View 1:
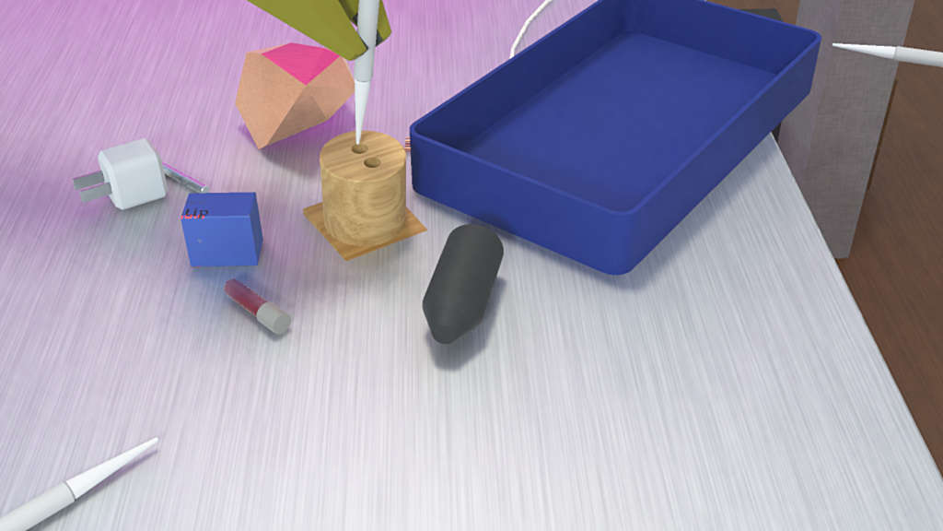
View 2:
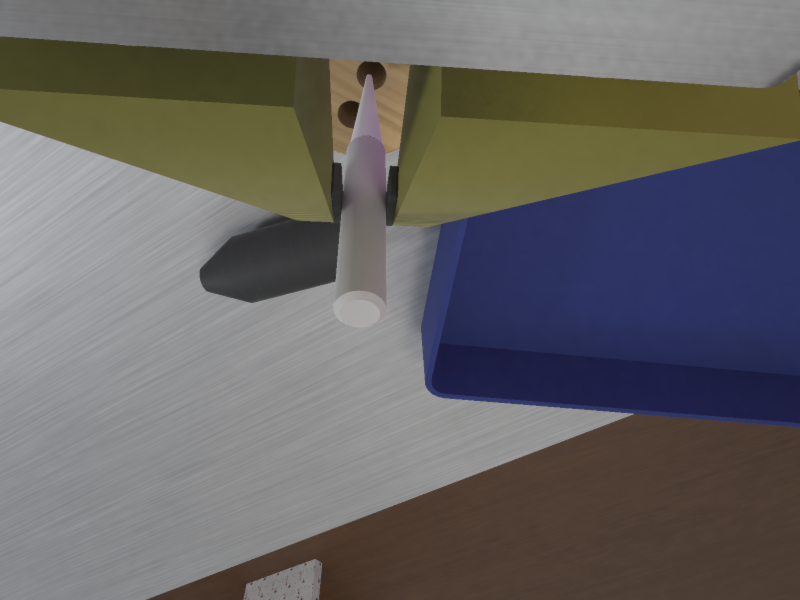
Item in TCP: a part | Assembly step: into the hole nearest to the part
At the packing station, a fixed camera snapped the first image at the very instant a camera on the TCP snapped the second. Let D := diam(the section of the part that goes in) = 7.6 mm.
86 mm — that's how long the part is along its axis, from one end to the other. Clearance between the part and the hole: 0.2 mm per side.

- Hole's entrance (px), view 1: (359, 148)
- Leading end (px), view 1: (357, 143)
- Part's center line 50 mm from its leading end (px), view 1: (365, 52)
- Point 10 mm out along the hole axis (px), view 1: (359, 131)
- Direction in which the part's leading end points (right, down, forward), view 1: [-0.13, 0.73, 0.67]
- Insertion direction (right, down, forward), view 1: [-0.04, 0.74, 0.67]
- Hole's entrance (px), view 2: (371, 75)
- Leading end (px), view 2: (369, 77)
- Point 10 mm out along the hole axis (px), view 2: (369, 89)
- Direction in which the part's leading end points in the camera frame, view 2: [-0.02, -0.71, 0.70]
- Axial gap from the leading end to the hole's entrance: 3.2 mm
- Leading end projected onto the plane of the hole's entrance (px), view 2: (369, 72)
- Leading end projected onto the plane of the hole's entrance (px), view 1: (358, 148)
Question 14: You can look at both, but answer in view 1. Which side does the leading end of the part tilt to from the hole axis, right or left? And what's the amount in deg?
Left, 5 degrees
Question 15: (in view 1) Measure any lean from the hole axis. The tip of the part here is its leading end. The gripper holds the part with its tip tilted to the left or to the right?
The tip is tilted to the left.
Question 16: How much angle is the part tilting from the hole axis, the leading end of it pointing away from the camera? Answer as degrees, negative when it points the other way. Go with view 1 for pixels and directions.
1
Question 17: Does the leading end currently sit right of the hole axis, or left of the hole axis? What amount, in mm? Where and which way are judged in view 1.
Left, 0.7 mm
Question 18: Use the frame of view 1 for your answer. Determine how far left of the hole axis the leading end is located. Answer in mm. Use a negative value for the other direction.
0.7
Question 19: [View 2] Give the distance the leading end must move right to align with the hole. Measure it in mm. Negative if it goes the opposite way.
0.5
